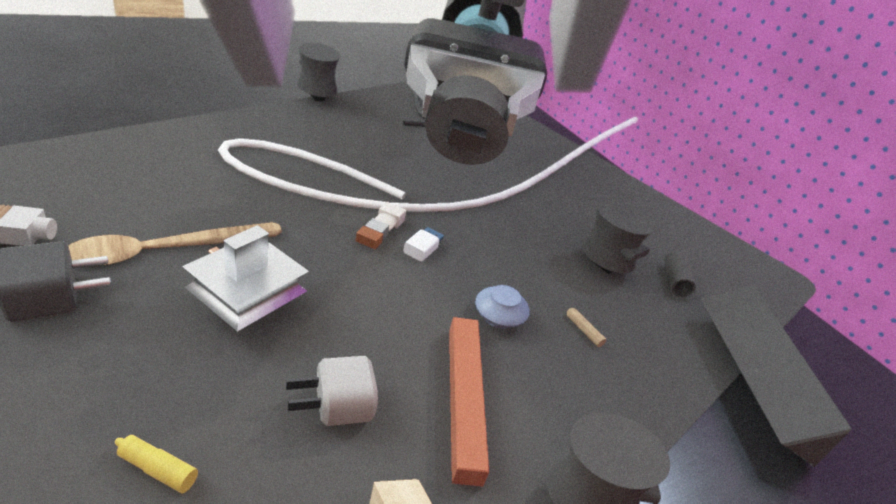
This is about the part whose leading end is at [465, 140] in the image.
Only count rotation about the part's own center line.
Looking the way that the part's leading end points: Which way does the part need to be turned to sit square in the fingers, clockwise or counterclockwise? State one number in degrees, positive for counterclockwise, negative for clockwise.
-6

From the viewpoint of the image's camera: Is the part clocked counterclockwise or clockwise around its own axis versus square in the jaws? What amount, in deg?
6° clockwise

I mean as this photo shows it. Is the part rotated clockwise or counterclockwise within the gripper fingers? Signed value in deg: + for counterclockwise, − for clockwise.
-6

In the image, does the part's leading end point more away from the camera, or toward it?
toward
